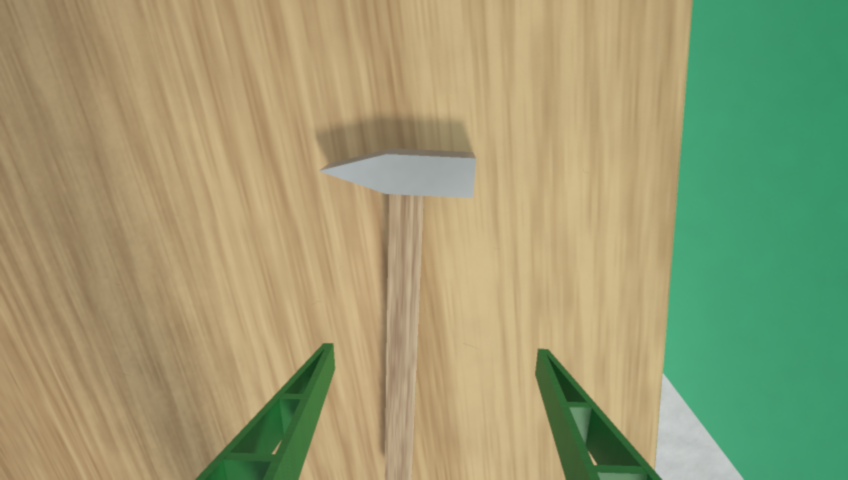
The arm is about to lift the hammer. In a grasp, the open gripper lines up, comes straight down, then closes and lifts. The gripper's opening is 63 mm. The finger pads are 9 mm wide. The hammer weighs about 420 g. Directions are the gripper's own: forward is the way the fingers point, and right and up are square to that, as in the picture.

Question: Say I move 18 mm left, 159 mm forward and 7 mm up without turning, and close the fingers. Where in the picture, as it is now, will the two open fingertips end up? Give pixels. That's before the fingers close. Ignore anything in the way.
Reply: (361, 201) and (458, 203)

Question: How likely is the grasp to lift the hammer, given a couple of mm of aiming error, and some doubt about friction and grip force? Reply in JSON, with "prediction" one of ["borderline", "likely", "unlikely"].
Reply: {"prediction": "borderline"}
